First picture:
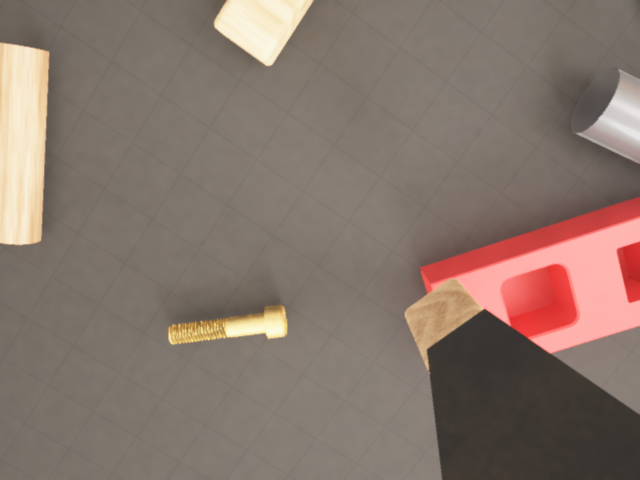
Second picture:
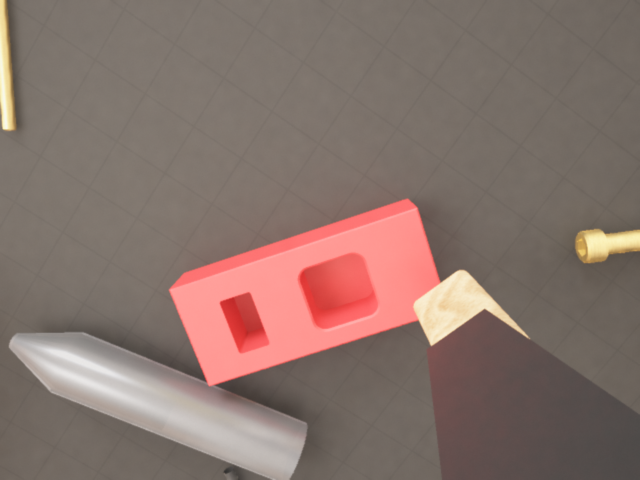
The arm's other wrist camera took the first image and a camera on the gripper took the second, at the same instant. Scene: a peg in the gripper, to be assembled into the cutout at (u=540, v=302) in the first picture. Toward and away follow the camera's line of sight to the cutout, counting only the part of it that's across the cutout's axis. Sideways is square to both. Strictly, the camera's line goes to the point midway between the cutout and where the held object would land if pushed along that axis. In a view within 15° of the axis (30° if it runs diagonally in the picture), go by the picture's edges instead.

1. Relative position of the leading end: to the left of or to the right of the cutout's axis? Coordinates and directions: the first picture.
Left
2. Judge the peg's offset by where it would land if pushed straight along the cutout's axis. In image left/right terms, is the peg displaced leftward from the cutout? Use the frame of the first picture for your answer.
Yes
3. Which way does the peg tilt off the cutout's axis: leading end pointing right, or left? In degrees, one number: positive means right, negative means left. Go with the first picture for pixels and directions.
0
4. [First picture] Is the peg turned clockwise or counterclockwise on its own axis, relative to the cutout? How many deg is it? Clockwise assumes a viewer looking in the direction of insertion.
Counterclockwise, 19 degrees
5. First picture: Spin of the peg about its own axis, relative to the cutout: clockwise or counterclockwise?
Counterclockwise
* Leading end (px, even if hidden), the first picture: (445, 317)
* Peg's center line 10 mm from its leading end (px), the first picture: (452, 328)
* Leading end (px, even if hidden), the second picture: (454, 309)
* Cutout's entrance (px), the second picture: (339, 292)
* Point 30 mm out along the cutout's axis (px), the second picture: (342, 322)
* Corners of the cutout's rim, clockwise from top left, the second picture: (296, 272), (360, 251), (381, 312), (318, 332)
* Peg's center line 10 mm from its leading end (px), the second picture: (462, 320)
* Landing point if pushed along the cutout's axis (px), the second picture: (443, 294)
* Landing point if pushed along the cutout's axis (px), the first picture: (435, 301)
